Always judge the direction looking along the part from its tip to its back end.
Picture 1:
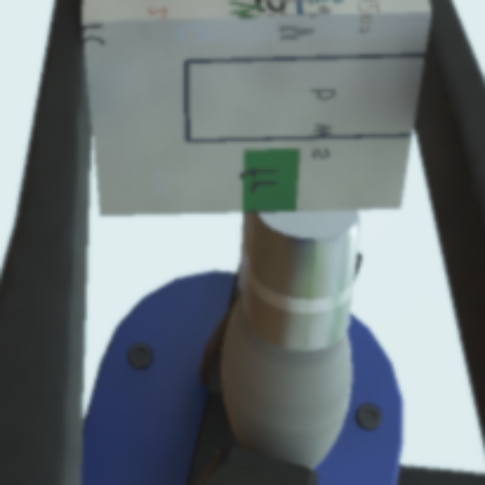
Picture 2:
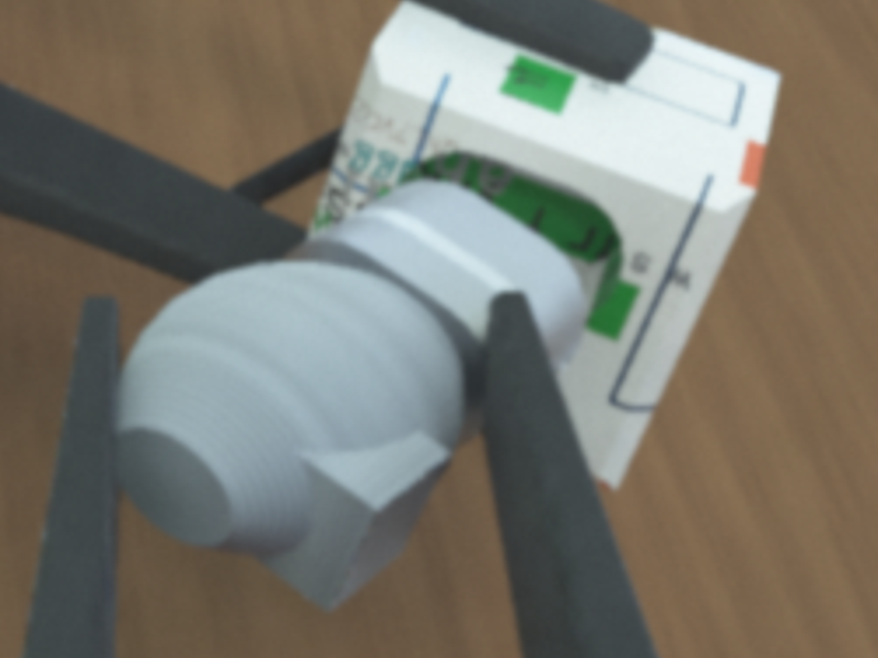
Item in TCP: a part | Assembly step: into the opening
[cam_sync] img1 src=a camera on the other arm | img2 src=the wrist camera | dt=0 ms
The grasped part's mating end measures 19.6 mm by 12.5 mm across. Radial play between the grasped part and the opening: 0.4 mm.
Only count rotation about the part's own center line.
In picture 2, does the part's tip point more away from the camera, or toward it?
away

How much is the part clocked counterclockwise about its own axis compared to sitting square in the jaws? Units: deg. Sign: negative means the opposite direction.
21

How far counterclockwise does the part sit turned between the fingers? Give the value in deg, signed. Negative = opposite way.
21
